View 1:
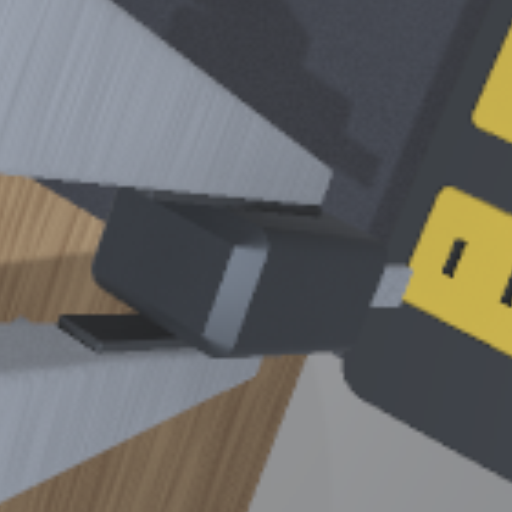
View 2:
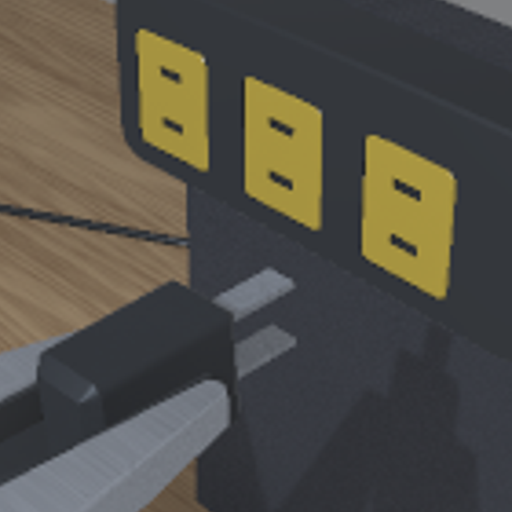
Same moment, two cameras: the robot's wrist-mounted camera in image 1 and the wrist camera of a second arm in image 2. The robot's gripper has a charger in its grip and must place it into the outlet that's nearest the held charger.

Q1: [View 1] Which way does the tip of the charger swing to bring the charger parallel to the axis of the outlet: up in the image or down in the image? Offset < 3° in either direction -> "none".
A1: none
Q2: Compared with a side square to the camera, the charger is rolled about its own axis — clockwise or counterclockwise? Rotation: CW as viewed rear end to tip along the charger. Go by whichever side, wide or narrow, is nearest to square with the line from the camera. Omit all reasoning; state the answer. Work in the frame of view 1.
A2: clockwise
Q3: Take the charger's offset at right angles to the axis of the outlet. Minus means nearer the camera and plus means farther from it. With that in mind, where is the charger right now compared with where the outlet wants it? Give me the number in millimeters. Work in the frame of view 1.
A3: +4.7 mm
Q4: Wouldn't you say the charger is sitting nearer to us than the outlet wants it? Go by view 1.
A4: No
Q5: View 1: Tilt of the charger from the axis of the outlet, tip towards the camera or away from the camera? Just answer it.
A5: towards
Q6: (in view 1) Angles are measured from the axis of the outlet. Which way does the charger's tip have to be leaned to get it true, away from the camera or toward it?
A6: Away
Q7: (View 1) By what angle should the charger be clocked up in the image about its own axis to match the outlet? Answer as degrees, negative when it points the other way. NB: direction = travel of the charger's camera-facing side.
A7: -1
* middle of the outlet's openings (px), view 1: (483, 271)
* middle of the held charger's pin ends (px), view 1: (371, 270)
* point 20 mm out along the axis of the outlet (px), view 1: (437, 270)
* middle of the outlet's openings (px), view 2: (405, 217)
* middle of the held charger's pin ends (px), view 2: (283, 305)
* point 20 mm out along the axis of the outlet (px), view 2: (333, 253)
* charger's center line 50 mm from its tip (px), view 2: (68, 432)
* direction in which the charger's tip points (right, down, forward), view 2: [0.75, -0.52, 0.42]
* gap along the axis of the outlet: 34.7 mm
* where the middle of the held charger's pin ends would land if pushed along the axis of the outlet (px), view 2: (411, 240)
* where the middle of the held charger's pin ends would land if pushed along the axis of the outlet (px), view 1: (459, 272)
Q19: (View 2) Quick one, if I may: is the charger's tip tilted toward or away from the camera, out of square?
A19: Toward
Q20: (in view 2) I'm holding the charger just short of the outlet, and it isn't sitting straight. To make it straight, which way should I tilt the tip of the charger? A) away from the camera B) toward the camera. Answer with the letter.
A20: A
